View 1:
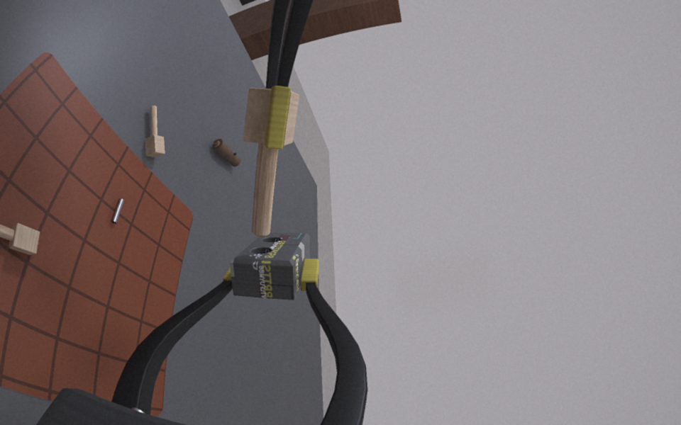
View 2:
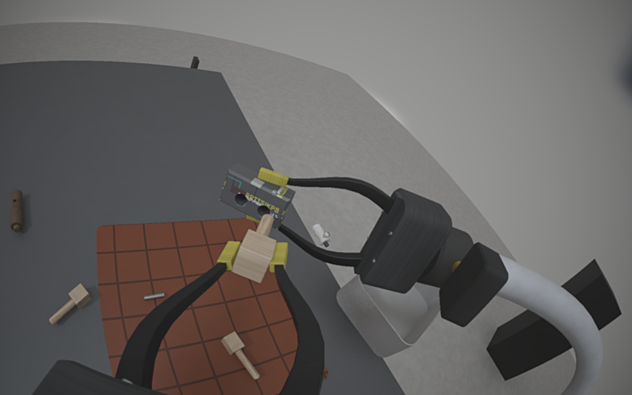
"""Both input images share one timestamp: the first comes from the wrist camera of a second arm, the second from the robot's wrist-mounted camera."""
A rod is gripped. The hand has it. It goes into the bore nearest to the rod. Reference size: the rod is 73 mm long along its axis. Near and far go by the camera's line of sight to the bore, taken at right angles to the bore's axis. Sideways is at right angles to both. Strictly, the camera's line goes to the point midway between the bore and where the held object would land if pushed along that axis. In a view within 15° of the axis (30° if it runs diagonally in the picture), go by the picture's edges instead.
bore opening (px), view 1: (261, 250)
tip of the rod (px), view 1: (260, 234)
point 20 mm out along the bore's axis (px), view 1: (259, 215)
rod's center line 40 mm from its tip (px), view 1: (267, 159)
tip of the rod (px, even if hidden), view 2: (267, 218)
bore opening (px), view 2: (263, 211)
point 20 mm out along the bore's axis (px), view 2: (255, 222)
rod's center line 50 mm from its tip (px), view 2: (257, 247)
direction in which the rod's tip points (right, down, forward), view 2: [-0.01, -0.30, 0.95]
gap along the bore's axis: 11.0 mm
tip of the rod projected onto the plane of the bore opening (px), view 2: (271, 213)
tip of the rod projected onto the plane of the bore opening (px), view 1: (261, 254)
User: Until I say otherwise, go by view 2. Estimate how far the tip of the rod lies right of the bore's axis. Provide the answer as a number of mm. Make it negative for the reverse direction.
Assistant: 6.5
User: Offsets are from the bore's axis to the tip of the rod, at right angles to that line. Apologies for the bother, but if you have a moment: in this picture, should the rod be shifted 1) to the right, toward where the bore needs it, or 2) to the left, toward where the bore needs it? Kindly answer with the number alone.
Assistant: 2
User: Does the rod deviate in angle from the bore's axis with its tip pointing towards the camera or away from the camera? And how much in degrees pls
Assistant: away, 10.4 deg
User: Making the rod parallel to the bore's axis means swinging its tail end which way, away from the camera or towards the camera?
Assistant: away
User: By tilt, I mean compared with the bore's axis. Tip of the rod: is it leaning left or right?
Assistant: Left.
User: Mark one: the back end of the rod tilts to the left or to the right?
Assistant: right
